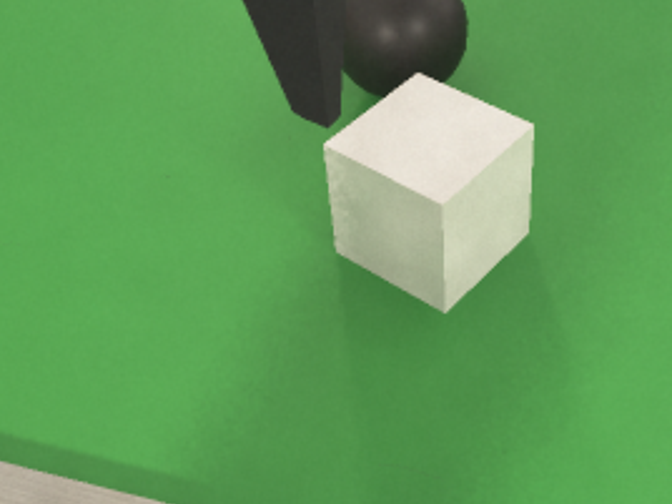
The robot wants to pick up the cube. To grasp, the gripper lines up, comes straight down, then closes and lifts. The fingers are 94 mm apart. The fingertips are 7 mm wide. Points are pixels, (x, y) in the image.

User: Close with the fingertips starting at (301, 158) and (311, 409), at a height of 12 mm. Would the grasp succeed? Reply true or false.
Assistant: false
